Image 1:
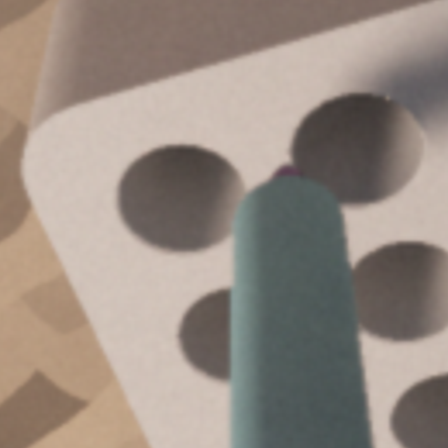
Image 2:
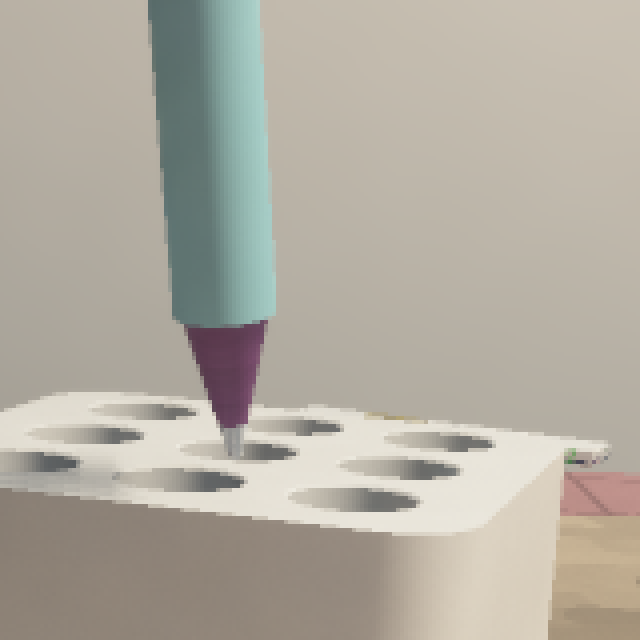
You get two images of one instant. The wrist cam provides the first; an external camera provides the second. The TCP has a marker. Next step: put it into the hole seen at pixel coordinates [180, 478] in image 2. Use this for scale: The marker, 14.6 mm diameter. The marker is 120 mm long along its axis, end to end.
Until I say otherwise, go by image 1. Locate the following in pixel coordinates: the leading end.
[285, 166]

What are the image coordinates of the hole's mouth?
[357, 152]

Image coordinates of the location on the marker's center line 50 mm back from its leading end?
[295, 331]

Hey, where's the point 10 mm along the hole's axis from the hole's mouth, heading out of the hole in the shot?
[361, 190]

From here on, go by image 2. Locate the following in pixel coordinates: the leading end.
[235, 457]

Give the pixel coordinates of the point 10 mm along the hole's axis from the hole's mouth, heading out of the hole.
[182, 410]

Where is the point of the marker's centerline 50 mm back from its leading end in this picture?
[210, 98]

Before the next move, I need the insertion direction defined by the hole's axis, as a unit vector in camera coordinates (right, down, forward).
[-0.04, 0.94, 0.34]

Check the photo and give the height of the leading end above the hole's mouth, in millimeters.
4.7 mm

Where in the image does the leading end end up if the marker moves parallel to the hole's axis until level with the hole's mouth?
[233, 489]

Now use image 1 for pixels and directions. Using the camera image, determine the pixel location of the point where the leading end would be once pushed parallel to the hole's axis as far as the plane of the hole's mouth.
[285, 148]

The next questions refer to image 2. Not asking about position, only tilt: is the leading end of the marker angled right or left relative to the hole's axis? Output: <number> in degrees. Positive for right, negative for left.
6

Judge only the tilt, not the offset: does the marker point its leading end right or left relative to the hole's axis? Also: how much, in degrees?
Right, 6 deg

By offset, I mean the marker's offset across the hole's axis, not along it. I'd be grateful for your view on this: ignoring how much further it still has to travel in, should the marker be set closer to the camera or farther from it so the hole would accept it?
farther

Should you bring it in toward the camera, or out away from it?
Out away from it

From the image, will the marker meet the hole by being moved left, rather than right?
Yes

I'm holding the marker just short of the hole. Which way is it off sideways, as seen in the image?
Right.

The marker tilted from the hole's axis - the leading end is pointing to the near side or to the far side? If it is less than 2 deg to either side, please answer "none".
Far side

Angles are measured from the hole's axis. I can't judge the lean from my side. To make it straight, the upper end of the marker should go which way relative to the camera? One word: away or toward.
away
